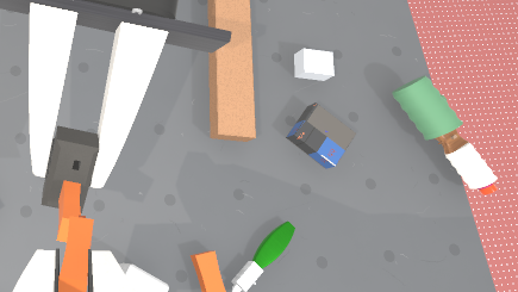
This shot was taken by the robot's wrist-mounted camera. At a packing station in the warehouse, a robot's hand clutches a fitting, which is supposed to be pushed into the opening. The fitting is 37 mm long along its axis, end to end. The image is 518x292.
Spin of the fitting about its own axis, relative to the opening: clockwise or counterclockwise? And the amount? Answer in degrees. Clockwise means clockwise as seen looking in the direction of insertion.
Hard to tell from this view: somewhere between 2° counterclockwise and 36° counterclockwise. I'd look again from closer, or from another side.

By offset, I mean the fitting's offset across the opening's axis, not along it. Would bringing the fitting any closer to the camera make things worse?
Yes

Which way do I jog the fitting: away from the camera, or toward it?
away

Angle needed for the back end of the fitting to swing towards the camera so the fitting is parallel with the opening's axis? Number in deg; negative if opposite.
0

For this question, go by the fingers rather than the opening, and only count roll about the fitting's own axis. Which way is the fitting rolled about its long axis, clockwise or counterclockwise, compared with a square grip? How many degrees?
Can't tell exactly from this view: somewhere between 13° clockwise and 21° counterclockwise. I'd look again from closer, or from another side.

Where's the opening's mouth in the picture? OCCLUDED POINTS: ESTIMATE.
[76, 165]

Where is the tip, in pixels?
[81, 220]

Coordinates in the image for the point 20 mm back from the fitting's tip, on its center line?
[76, 257]

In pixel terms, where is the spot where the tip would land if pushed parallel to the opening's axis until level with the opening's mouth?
[79, 149]

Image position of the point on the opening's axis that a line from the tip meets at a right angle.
[77, 239]
